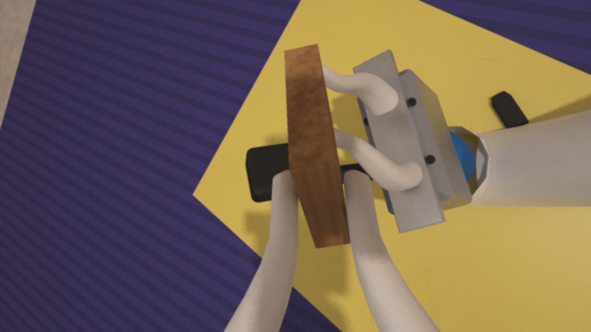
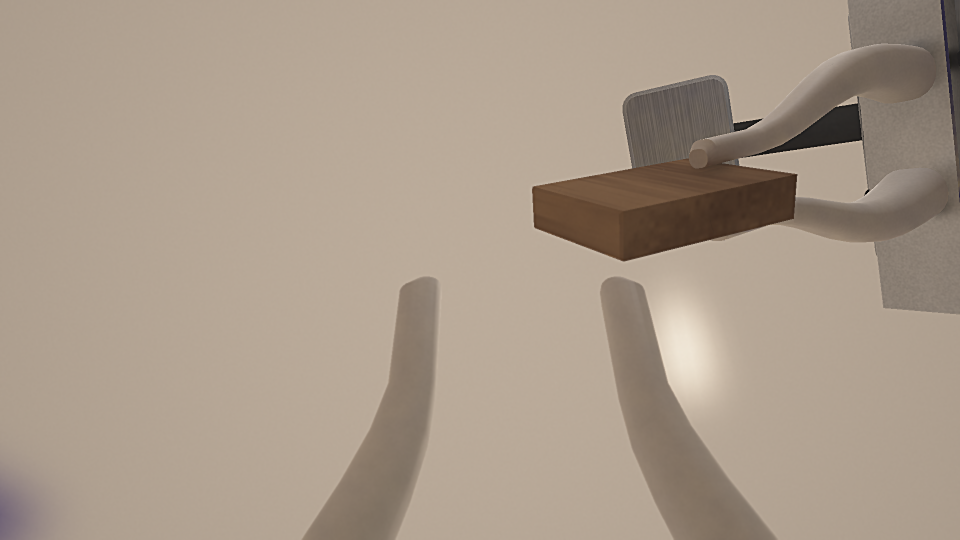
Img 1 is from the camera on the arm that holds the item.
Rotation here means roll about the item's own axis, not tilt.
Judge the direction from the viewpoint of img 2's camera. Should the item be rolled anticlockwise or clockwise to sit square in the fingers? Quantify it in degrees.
Anticlockwise, 11.9 degrees
